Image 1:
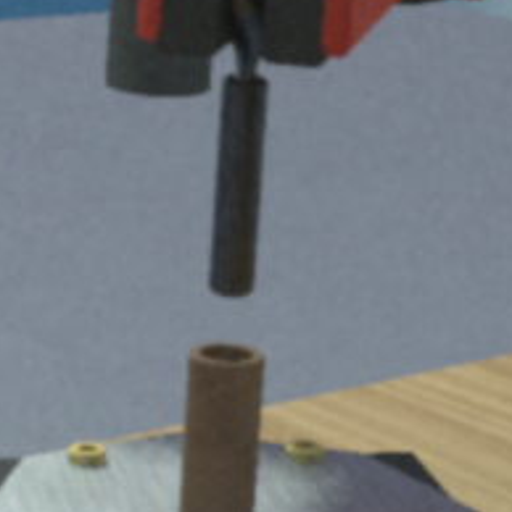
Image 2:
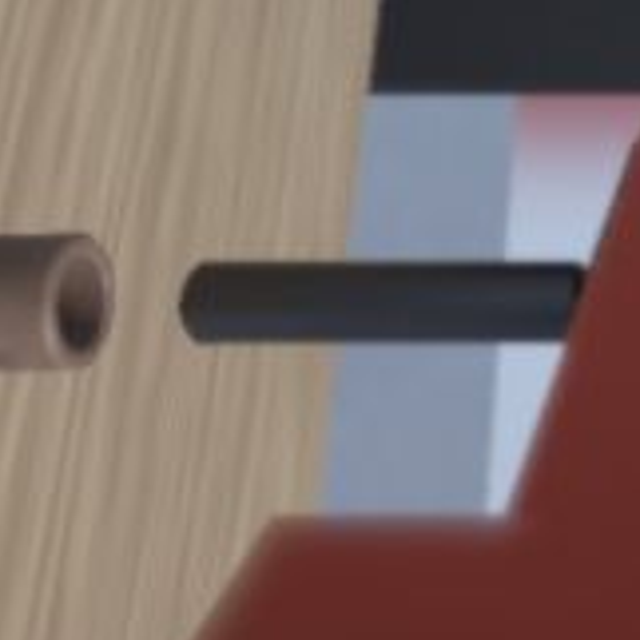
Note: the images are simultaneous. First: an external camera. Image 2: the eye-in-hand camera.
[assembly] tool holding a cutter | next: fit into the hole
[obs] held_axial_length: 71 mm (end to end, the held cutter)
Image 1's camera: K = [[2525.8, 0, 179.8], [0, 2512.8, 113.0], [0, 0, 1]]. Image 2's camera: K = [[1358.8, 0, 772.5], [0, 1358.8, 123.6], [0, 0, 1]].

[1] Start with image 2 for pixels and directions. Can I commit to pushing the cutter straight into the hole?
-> Yes. It's lined up and straight, so guide it straight in.
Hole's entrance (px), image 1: [227, 353]
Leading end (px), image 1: [231, 292]
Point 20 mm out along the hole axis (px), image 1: [235, 219]
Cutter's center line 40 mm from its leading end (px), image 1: [249, 19]
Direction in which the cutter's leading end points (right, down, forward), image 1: [-0.06, 0.98, 0.20]
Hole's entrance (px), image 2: [84, 302]
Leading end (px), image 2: [194, 302]
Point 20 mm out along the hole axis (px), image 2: [330, 301]
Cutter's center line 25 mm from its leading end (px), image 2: [502, 302]
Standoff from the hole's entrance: 9.0 mm
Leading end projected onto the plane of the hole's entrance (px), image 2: [83, 302]
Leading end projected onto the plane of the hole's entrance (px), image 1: [227, 352]
